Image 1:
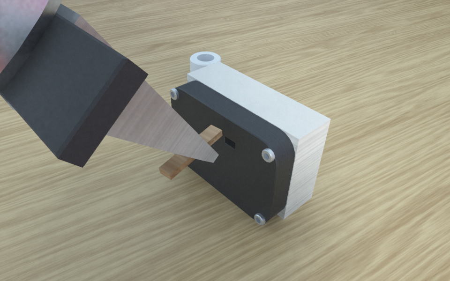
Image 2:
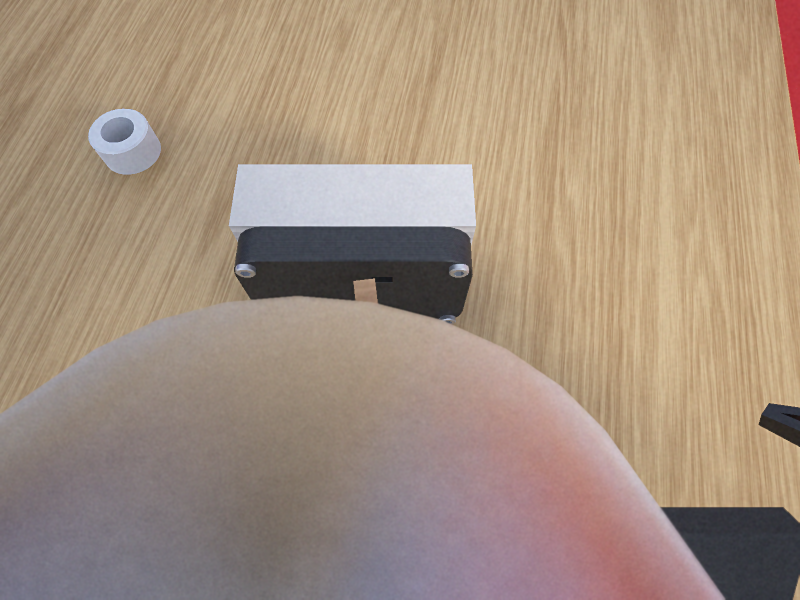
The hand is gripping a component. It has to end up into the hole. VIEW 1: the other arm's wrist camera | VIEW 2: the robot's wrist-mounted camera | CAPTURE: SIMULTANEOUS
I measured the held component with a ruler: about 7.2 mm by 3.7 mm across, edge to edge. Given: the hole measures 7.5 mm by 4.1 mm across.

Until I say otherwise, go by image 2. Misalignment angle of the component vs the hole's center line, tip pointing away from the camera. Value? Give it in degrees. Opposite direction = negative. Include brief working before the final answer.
Tip at (364, 281)
10 mm back along its center line: (367, 310)
If it were straight, that would be at (363, 308)
The difference has a component of 1.6 px away from the camera
At about 1.18 px/mm, that's 1.6 / 1.18 = 1.4 mm
Its tail end leans asin(1.4 / 10) = 8° that way, so its tip points toward the camera
=> -8
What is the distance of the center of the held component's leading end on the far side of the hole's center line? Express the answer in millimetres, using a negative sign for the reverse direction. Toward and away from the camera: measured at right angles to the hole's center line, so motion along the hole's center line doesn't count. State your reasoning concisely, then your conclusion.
Image 2: tip at (364, 281), hole at (381, 279)
Image 1: tip at (216, 130), hole at (229, 142)
Let g be the gap along the axis, d the offset away from image 2's camera, and s the offset to the right in image 2
s ≈ -6.0 mm
In image 2 it looks 0.7 mm out along the axis: 0.9 g + 0.44 d + 0.01 s = 0.7
In image 1 it looks -8.8 mm across the axis (down is positive): 0.63 d + 0.78 s = -8.8
Solving: g = 4.0 mm, d = -6.5 mm
=> -6.5
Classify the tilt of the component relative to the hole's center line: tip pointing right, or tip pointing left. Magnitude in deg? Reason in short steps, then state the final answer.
Tip at (364, 281)
10 mm back along its center line: (367, 310)
If it were straight, that would be at (363, 308)
The difference has a component of 4.1 px right
At about 3.04 px/mm, that's 4.1 / 3.04 = 1.3 mm
Its tail end leans asin(1.3 / 10) = 7° that way, so its tip points left
=> Left, 7°
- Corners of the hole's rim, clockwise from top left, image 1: (224, 136), (235, 143), (234, 149), (224, 142)
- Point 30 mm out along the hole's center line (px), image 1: (183, 168)
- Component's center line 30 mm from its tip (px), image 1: (174, 165)
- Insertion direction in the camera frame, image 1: [0.73, -0.40, 0.55]
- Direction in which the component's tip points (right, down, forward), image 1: [0.64, -0.57, 0.52]
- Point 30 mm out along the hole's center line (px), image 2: (380, 361)
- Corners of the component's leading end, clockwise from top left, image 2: (353, 281), (374, 278), (375, 281), (354, 284)
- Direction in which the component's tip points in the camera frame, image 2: [-0.13, -0.95, 0.27]
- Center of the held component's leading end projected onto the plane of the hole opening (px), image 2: (364, 270)
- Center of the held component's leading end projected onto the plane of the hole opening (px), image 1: (222, 127)
